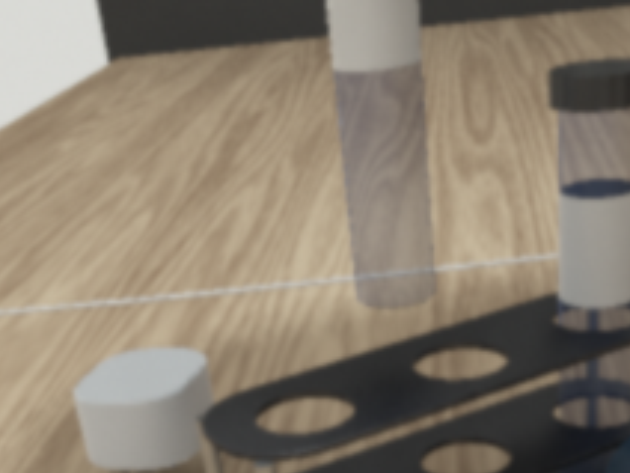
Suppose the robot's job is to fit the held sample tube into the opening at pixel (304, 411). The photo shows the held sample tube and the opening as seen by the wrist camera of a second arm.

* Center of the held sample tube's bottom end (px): (396, 296)
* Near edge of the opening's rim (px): (304, 432)
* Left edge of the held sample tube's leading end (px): (360, 300)
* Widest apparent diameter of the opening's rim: 100 px
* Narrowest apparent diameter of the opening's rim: 40 px

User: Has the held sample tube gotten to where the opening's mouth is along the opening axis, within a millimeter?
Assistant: No
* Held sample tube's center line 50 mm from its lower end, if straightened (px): (381, 107)
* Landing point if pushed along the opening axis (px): (400, 350)
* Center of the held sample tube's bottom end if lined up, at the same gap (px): (297, 353)

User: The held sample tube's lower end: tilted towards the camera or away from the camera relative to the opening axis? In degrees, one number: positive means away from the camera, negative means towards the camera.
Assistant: 0.0

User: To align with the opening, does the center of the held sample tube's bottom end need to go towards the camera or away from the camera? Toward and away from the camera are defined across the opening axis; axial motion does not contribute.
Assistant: Towards

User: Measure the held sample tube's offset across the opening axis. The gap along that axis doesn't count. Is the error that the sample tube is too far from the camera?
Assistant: Yes

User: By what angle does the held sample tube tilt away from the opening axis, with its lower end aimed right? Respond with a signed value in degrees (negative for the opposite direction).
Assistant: 0.0
